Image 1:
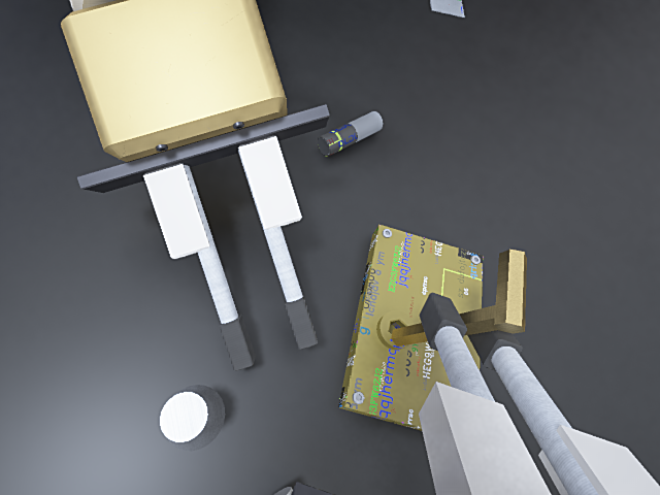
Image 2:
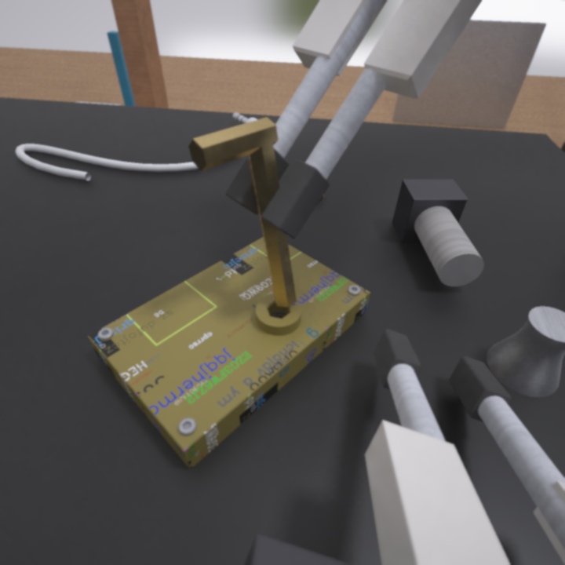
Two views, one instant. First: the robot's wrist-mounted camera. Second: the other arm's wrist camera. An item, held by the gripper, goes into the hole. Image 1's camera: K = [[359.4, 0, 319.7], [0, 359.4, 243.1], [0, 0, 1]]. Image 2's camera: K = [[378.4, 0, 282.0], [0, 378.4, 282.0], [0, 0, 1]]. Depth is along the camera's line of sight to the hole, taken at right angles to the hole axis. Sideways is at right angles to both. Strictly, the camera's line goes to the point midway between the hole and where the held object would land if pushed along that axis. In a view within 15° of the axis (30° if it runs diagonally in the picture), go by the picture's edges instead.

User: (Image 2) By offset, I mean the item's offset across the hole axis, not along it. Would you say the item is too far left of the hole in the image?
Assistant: No
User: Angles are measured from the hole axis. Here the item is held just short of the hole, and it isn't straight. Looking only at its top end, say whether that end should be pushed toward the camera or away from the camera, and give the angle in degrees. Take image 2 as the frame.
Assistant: Toward the camera, 10°
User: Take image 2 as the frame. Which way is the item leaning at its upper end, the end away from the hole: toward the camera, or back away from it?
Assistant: Back away from it
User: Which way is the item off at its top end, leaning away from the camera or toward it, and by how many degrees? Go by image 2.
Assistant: Away from the camera, 10°
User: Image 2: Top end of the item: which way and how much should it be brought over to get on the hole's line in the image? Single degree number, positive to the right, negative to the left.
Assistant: 9°
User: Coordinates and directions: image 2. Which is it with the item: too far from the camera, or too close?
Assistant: Too far from the camera, 3.6 mm.
